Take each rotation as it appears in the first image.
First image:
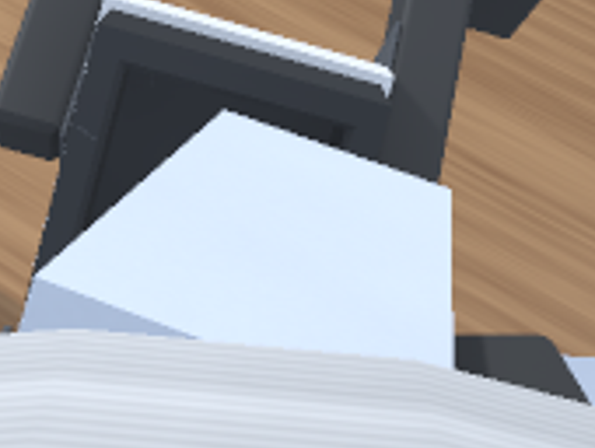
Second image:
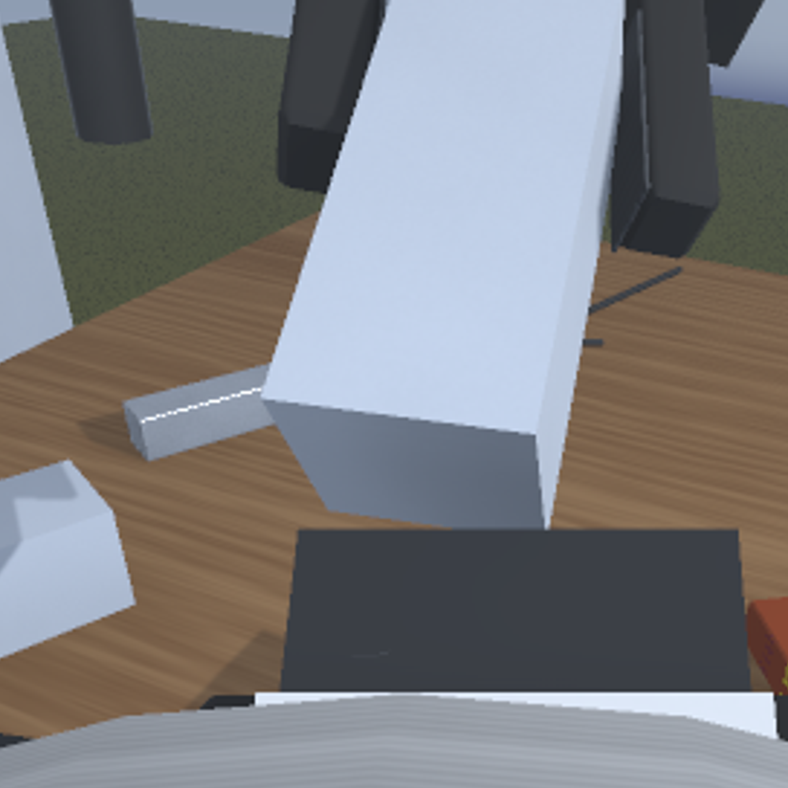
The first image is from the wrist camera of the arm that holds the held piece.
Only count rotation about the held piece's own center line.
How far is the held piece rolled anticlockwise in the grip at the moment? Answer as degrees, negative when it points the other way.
-18

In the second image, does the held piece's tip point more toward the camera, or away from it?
toward

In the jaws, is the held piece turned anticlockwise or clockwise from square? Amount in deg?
clockwise, 18°
